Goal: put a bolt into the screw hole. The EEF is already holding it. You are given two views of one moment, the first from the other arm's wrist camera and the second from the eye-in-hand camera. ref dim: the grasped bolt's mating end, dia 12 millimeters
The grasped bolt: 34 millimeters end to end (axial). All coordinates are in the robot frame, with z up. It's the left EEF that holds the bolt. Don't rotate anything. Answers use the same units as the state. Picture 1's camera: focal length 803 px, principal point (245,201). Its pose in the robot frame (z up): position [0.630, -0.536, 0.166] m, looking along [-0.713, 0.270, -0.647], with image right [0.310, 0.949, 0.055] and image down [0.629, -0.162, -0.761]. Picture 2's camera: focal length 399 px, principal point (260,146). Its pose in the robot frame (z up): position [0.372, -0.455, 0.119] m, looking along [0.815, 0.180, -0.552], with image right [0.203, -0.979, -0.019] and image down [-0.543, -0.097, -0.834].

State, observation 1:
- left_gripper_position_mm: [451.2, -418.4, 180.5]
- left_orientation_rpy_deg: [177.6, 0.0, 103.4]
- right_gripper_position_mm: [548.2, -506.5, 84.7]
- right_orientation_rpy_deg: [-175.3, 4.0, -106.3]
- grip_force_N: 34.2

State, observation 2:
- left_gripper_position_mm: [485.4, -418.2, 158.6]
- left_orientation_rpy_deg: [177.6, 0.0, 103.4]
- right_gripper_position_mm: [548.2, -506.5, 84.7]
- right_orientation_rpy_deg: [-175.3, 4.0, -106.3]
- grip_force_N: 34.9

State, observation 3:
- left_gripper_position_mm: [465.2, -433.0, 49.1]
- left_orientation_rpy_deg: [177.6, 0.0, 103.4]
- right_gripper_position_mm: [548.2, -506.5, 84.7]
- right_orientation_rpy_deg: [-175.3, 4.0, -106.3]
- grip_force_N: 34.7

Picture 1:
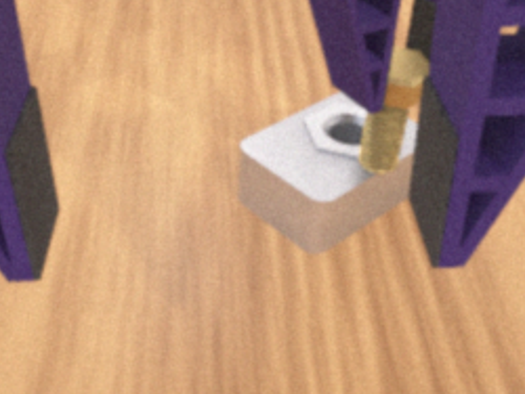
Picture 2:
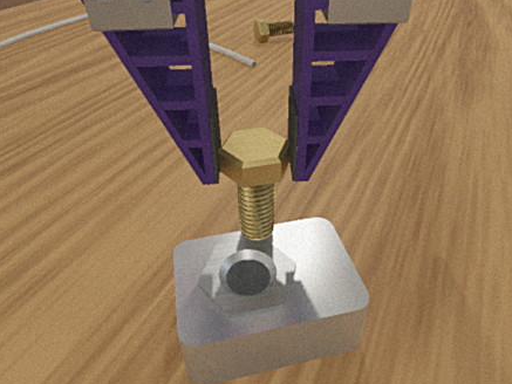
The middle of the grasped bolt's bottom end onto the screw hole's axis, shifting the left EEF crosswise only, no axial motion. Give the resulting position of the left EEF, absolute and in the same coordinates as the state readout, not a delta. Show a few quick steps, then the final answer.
Now at [465.2, -433.0, 49.1]
Move by [-17.9, -1.0, 0.0]
x: 465.2 - 17.9 = 447.3
y: -433.0 - 1.0 = -434.0
z: 49.1 + 0.0 = 49.1
Answer: [447.3, -434.0, 49.1]
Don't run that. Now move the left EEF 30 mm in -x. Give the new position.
[435.2, -433.0, 49.1]
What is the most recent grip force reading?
34.7 N
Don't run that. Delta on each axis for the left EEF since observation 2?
[-20.2, -14.8, -109.5]
